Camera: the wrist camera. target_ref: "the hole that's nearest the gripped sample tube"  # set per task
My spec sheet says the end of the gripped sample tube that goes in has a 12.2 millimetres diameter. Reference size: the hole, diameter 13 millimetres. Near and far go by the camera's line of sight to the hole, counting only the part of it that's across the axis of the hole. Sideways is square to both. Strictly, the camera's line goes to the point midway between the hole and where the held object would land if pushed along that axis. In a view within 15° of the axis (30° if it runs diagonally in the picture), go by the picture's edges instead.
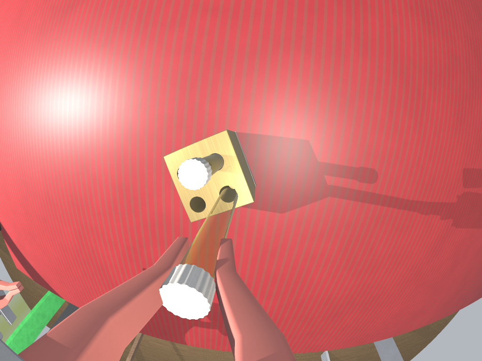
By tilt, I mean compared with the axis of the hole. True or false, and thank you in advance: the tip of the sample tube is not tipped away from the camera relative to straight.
True
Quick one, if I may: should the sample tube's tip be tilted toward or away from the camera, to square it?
Away
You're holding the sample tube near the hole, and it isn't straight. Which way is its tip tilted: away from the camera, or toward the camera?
toward
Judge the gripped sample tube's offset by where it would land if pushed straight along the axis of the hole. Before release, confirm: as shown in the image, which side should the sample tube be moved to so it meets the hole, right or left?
Left
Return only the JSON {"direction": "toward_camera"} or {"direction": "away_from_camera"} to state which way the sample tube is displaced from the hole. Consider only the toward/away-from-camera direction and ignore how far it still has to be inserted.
{"direction": "toward_camera"}
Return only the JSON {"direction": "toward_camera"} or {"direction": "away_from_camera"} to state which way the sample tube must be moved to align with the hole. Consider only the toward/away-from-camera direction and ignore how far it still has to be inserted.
{"direction": "away_from_camera"}
